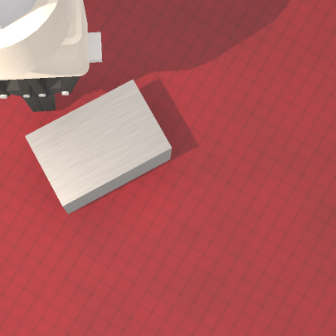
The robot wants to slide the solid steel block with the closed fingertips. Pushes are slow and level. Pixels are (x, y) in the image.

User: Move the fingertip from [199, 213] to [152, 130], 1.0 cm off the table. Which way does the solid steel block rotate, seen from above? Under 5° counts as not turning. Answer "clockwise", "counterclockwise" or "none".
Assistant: counterclockwise
